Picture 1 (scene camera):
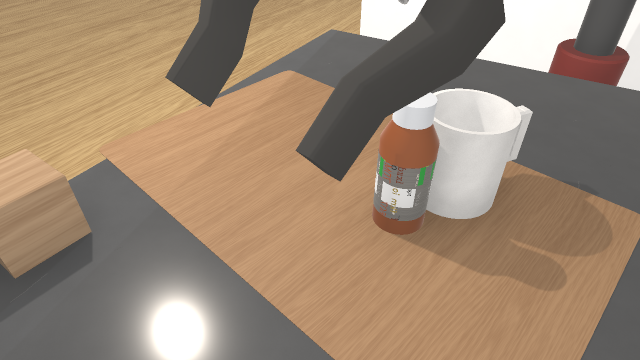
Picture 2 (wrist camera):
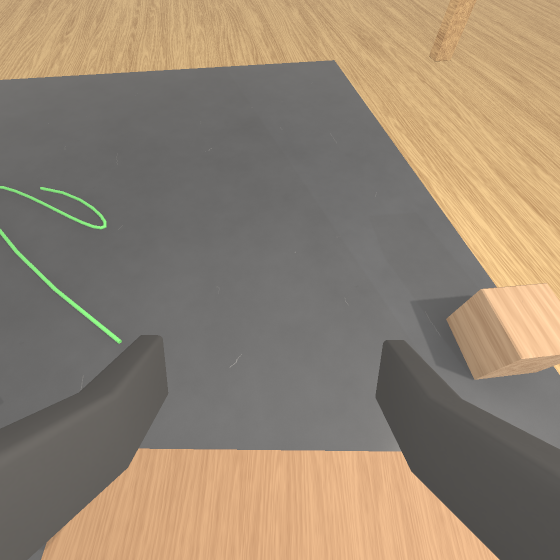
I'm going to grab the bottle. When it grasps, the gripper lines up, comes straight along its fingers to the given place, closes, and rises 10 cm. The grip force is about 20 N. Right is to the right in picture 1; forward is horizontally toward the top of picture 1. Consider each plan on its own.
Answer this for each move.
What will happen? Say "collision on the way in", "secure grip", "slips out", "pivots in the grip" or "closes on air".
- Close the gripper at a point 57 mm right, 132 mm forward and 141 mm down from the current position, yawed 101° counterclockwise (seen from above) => closes on air
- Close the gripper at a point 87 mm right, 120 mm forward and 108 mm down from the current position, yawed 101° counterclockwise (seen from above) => collision on the way in
